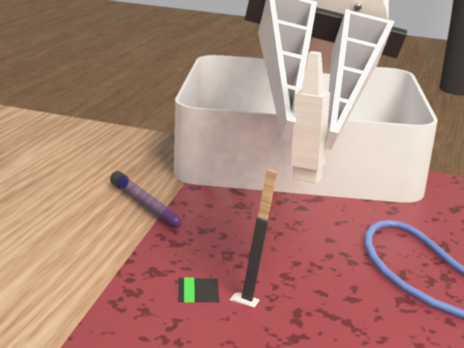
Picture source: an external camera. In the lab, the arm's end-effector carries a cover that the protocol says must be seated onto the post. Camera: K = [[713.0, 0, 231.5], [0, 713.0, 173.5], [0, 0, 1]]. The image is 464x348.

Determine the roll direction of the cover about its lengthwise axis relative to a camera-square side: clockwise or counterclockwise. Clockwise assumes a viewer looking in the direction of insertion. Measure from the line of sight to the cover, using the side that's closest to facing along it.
clockwise
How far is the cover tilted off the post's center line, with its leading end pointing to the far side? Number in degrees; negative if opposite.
-2.9
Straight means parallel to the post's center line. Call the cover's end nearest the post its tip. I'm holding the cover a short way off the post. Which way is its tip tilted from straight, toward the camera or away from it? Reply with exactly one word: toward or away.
toward
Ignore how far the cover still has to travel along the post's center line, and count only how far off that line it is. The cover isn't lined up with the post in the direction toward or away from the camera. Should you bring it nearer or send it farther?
Farther
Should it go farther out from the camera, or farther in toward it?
Farther out from the camera, 4 mm.
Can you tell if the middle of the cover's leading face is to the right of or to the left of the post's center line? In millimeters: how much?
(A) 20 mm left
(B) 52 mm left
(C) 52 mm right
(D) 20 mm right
D
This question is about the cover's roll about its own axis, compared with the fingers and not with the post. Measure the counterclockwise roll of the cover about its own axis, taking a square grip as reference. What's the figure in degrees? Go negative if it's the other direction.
-20.2
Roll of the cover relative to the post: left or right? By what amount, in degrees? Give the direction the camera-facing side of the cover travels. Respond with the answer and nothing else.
2.7° left
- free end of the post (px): (271, 170)
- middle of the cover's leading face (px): (307, 178)
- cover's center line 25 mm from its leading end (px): (309, 136)
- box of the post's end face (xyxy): [266, 168, 277, 172]
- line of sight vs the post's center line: 65.1°
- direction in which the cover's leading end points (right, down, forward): [-0.02, 0.93, 0.37]
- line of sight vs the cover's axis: 67.9°
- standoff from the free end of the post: 1 mm
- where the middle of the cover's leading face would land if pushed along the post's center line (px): (306, 180)
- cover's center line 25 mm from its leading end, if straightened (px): (316, 137)
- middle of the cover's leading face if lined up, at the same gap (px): (272, 168)
